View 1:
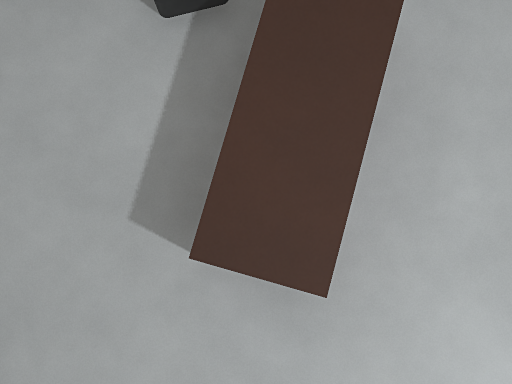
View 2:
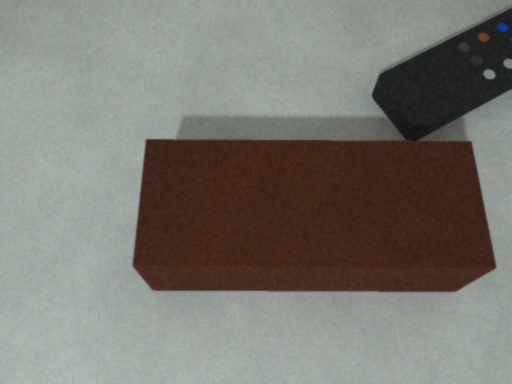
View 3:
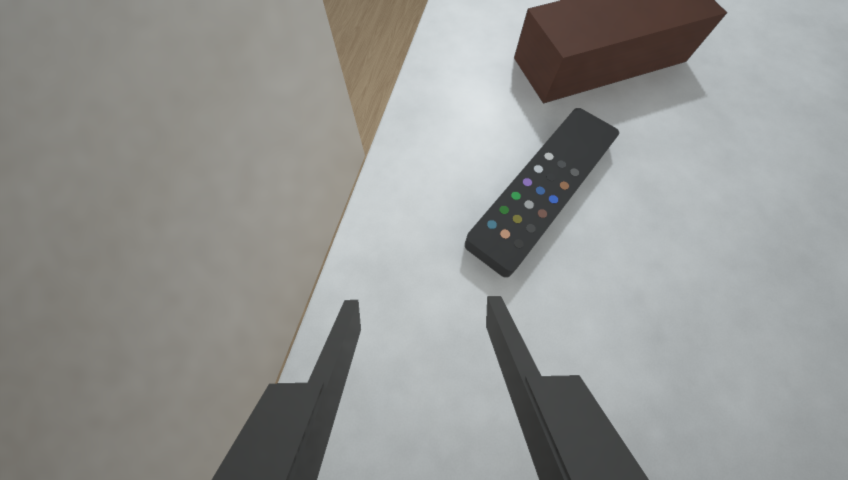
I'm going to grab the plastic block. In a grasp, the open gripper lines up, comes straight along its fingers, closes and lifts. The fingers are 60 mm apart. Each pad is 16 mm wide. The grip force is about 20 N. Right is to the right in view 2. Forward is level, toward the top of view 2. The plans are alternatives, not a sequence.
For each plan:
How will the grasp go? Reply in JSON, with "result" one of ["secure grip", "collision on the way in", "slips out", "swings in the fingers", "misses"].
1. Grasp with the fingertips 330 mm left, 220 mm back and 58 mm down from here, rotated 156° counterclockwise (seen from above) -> {"result": "slips out"}
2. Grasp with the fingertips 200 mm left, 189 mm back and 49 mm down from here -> {"result": "collision on the way in"}
